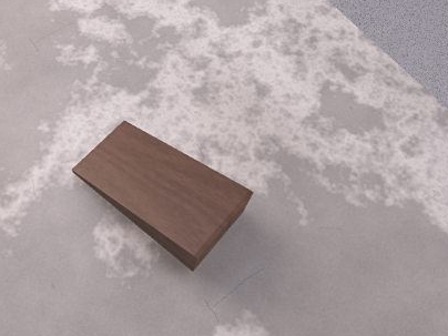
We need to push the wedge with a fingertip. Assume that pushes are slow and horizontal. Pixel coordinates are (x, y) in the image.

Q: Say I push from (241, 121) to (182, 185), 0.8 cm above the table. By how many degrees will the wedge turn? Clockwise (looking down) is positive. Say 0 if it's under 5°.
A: 0
